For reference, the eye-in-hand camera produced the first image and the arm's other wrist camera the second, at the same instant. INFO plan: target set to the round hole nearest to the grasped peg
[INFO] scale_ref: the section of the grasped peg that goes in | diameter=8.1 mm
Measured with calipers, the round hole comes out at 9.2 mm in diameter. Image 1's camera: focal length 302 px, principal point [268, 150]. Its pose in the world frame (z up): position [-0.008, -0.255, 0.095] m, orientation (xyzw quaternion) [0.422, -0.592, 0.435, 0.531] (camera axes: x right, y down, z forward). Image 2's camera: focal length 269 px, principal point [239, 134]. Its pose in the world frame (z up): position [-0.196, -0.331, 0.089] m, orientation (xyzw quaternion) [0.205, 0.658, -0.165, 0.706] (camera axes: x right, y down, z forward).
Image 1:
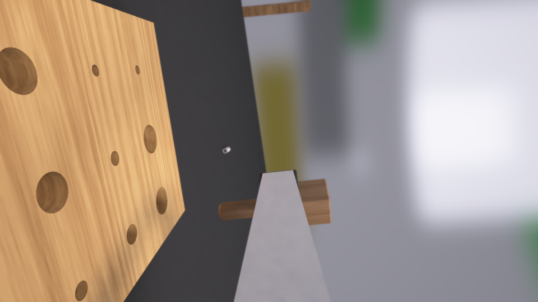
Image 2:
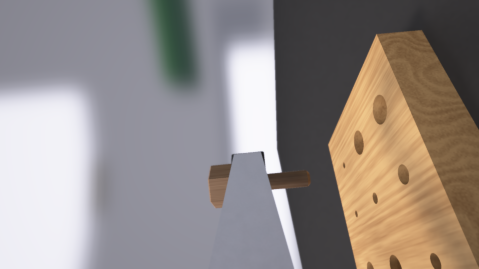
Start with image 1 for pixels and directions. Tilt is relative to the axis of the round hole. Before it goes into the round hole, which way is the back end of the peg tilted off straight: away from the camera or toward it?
The back end is tilted 2.0° toward the camera.
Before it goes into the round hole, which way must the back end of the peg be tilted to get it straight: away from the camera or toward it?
The back end must be tilted 2.0° away from the camera.
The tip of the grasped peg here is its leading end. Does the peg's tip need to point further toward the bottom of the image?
No
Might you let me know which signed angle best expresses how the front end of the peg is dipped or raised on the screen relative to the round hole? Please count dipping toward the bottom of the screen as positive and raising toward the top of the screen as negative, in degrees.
+2.0°
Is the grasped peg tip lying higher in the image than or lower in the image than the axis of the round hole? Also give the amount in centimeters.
Higher, 0.79 cm
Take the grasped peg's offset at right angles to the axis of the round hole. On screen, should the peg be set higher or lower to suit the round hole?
lower
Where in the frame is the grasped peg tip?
[220, 211]
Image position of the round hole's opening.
[132, 234]
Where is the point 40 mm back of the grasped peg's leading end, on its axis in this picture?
[308, 203]
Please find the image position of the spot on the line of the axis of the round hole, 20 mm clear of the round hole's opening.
[174, 232]
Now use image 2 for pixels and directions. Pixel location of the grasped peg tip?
[309, 177]
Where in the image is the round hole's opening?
[403, 174]
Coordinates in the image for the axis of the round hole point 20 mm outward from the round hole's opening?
[358, 177]
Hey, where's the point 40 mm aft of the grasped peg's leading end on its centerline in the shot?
[229, 185]
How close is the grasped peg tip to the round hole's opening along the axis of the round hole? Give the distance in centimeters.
4.08 cm
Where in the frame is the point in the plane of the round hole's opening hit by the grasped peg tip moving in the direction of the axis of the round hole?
[394, 172]
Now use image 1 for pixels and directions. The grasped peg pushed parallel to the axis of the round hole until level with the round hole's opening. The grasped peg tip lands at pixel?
[132, 216]
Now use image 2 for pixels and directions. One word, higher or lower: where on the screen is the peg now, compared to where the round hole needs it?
higher
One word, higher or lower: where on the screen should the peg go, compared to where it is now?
lower
